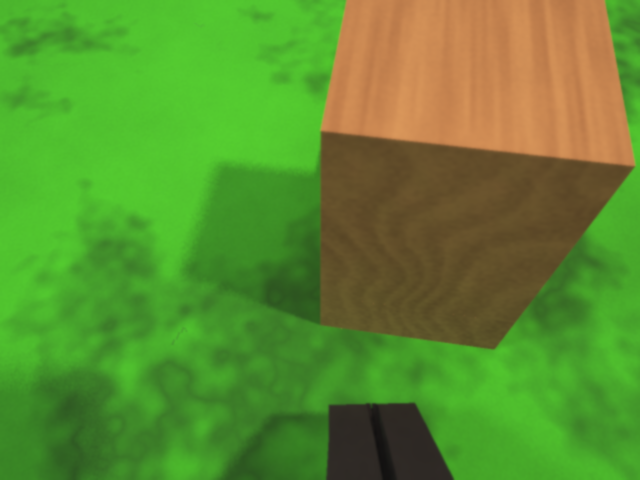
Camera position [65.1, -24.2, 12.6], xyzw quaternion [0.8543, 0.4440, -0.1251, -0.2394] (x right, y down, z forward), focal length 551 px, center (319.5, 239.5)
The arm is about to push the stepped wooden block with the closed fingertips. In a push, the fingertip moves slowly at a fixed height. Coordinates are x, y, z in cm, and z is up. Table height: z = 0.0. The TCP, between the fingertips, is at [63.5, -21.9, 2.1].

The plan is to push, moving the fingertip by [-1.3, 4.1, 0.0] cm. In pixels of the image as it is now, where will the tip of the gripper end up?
[480, 254]

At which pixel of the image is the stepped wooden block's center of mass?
[431, 157]

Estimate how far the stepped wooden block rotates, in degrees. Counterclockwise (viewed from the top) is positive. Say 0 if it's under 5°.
13

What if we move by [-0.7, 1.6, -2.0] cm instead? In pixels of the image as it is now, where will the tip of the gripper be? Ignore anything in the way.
[401, 368]

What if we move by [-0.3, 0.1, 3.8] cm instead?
[385, 317]

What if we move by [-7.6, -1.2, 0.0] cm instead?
[136, 179]

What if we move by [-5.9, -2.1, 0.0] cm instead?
[131, 246]

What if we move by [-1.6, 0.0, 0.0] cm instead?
[321, 344]

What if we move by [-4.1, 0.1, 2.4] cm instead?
[247, 187]
